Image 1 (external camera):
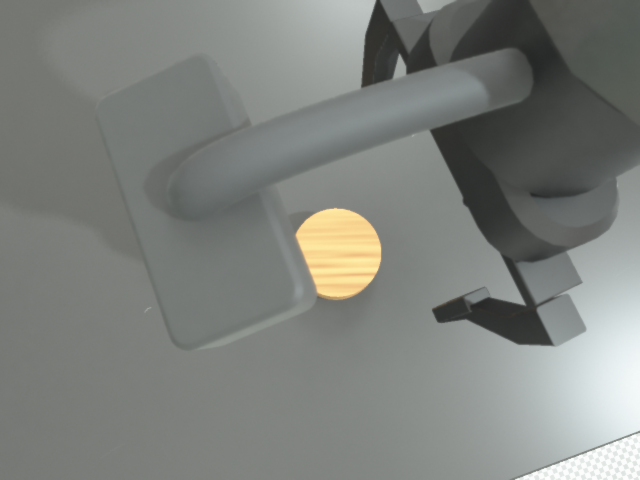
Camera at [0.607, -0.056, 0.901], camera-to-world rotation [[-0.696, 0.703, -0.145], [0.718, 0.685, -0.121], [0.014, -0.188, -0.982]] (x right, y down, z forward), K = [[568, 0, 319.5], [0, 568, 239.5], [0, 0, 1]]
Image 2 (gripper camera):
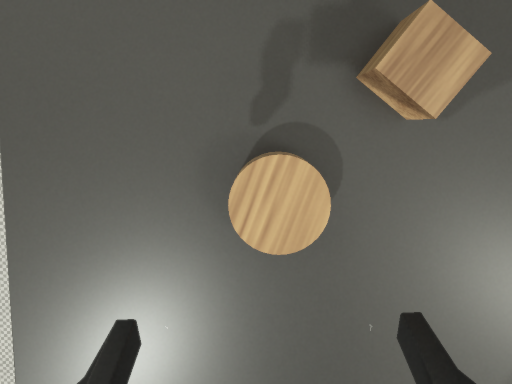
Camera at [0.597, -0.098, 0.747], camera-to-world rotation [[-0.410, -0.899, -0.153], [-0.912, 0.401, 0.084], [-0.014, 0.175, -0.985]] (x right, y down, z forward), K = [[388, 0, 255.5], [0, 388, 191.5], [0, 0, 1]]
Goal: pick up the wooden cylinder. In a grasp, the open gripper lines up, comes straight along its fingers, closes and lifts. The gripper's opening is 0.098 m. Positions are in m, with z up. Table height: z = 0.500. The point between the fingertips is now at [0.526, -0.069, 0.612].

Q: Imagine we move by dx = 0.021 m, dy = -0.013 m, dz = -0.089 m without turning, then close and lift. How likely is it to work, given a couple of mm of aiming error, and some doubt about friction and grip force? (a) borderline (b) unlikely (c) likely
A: a
